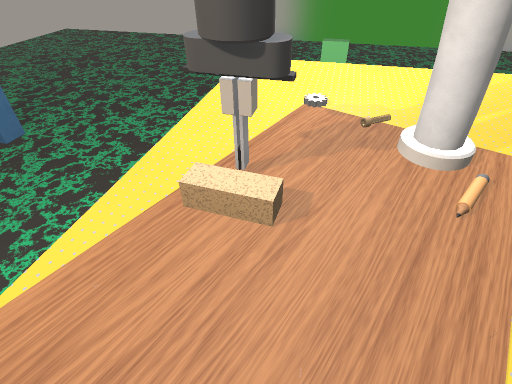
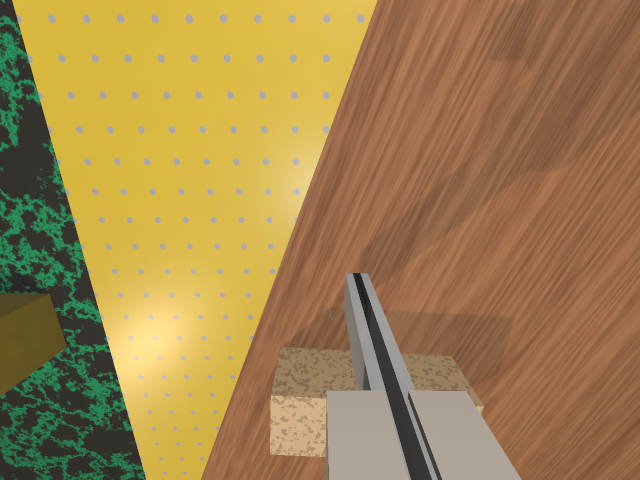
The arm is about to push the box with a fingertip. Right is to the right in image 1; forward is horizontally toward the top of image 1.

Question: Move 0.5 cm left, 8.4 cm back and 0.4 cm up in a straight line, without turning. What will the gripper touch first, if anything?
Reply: The box
